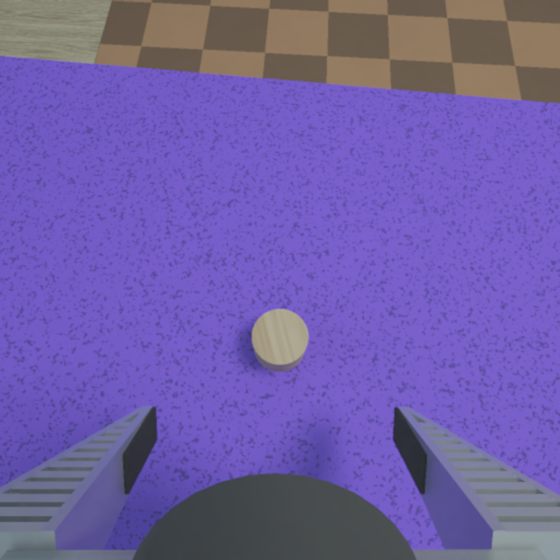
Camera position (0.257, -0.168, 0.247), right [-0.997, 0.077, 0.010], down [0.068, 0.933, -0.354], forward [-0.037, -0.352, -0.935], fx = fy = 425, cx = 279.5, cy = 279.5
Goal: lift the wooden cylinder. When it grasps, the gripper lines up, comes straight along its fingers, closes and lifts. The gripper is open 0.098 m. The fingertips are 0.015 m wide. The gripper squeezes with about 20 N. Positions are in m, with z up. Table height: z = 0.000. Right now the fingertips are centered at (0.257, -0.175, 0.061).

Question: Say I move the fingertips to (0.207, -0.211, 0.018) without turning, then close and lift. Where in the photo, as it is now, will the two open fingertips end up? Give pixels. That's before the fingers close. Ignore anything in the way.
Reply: (272, 349) and (451, 350)

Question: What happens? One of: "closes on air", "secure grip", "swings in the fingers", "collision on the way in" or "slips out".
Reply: collision on the way in

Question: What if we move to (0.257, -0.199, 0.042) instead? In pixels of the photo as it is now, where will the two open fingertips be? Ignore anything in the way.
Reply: (168, 372) and (373, 373)

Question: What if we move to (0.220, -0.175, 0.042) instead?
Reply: (248, 417) and (461, 418)

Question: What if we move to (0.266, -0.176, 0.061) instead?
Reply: (133, 423) and (370, 423)

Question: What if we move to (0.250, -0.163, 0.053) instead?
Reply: (176, 451) and (407, 452)

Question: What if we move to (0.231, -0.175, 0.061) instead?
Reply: (220, 417) and (454, 418)

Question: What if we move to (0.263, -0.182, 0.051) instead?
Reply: (149, 407) and (370, 408)

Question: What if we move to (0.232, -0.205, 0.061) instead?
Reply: (215, 347) and (437, 348)
